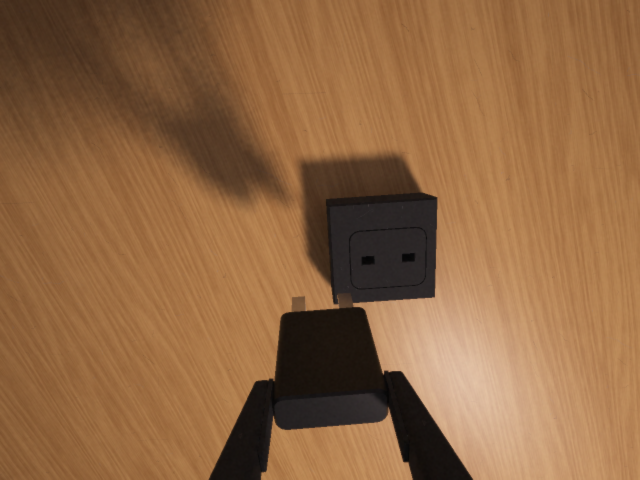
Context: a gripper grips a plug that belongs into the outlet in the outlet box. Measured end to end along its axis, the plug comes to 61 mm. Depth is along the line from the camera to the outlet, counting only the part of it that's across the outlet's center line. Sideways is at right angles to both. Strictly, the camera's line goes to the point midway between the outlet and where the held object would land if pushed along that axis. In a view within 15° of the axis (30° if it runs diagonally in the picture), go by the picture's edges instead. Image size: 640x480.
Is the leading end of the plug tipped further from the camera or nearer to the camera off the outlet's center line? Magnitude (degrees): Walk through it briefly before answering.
Leading end at [321, 297]
50 mm back along its center line: [328, 382]
If it were straight, that would be at [325, 360]
The difference has a component of 24.4 px further from the camera
At about 2.56 px/mm, that's 24.4 / 2.56 = 9.5 mm
Its rear end leans asin(9.5 / 50) = 11° that way, so its leading end points nearer to the camera
Answer: 11 deg nearer
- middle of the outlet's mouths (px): [388, 258]
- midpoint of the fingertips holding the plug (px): [329, 382]
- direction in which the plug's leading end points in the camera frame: [-0.05, -0.43, 0.90]
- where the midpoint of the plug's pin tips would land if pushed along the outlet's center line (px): [320, 282]
